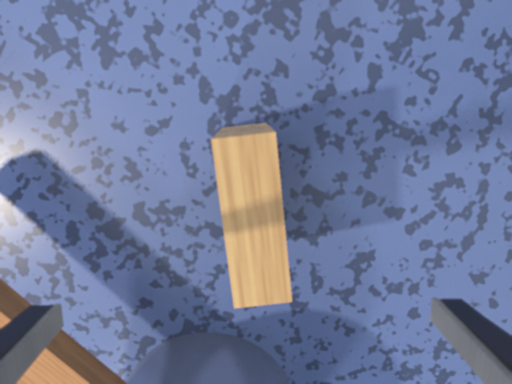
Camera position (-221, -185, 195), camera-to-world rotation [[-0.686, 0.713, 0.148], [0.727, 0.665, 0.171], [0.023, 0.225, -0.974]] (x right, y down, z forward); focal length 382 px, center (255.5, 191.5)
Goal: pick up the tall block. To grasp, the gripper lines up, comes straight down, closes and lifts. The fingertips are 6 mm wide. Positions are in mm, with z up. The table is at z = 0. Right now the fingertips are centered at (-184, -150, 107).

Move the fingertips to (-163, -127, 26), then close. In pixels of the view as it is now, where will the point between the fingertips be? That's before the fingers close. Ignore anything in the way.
(251, 279)

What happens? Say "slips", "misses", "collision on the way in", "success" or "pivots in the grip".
misses

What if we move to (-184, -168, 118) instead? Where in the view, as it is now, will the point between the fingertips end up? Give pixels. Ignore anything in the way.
(189, 287)

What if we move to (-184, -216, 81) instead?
(81, 124)

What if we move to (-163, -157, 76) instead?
(189, 289)

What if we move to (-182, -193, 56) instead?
(157, 170)
